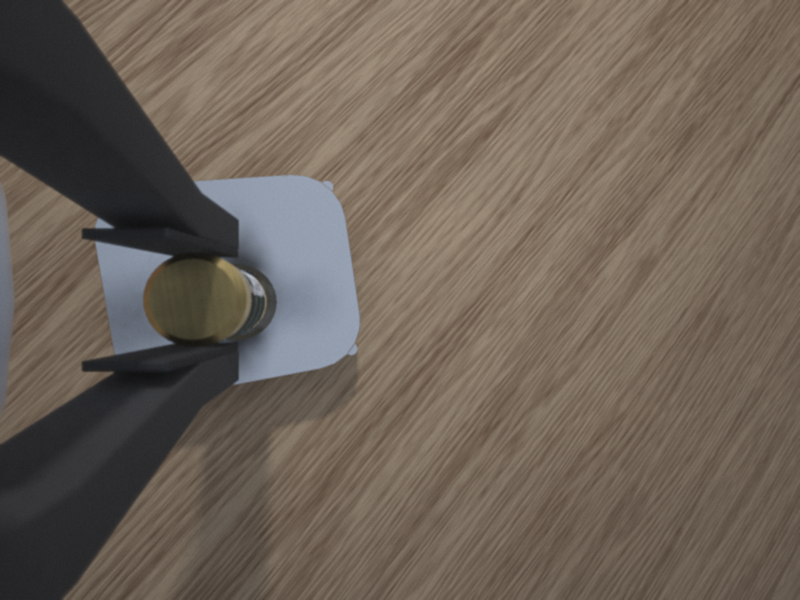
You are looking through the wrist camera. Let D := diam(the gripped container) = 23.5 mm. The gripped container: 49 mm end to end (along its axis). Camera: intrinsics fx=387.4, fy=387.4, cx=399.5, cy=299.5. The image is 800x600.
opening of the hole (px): (236, 302)
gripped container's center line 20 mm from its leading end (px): (221, 301)
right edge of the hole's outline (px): (271, 302)
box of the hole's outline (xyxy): [200, 269, 271, 335]
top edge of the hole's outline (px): (236, 269)
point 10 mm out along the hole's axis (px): (232, 302)
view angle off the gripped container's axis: 10°
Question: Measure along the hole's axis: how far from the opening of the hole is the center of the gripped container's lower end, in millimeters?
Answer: Unclear from nearly end-on: probably 5 to 23 mm. A side view would settle it.
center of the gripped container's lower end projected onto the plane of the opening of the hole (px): (237, 302)
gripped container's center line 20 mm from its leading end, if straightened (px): (223, 302)
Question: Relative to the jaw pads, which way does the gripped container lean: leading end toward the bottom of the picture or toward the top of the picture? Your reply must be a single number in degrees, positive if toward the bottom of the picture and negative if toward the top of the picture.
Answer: 1
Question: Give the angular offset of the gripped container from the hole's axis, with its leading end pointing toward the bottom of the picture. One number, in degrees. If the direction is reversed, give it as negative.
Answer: 1
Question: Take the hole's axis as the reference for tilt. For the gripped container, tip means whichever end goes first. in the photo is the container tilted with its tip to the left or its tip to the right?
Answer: right
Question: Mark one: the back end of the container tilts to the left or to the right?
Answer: left
